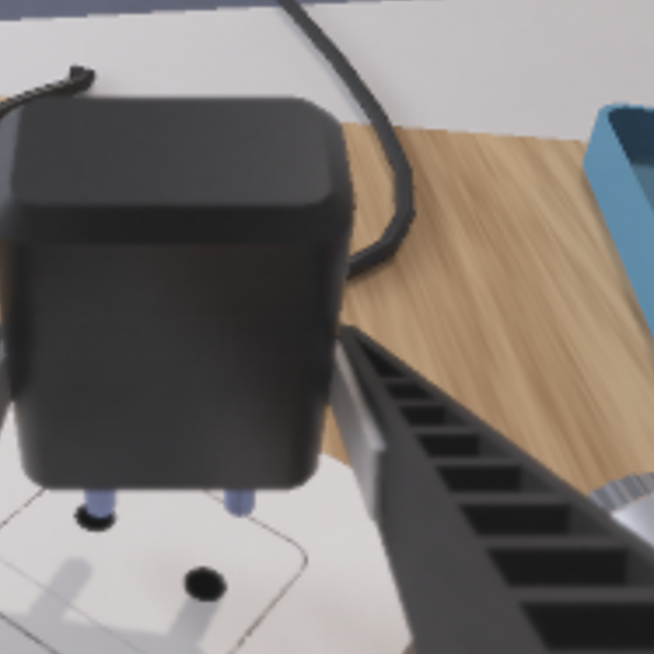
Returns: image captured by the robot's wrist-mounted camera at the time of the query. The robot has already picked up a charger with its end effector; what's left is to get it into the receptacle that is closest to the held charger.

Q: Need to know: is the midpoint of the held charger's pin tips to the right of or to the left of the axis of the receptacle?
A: Right

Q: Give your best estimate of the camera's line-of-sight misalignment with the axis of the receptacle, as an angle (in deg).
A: 44 degrees

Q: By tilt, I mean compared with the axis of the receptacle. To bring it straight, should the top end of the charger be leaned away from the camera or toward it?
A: Lean it 14 degrees away from the camera.

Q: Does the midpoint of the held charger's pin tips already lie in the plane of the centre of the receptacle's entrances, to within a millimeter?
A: No

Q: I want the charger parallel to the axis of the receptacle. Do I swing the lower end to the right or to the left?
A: Left

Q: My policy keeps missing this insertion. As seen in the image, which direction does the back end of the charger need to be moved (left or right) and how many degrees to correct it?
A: Right, 5 degrees

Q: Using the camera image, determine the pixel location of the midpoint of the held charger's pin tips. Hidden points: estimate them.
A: (170, 505)

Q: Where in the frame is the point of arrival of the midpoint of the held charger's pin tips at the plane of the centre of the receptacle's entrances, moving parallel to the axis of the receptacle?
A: (163, 546)

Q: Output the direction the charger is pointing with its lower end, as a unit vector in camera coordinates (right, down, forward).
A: [0.00, 0.73, 0.68]

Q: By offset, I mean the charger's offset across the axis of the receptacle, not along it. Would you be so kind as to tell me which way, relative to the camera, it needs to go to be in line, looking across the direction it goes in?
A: Toward the camera

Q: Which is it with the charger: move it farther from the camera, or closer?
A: Move it closer to the camera, 1 mm.

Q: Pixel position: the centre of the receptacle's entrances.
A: (148, 549)

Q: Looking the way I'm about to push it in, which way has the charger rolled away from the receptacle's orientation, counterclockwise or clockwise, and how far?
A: Counterclockwise, 36°.

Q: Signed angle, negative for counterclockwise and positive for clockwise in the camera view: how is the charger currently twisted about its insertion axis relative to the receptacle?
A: -36°

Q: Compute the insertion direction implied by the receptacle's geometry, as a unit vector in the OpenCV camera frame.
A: [-0.11, 0.86, 0.50]
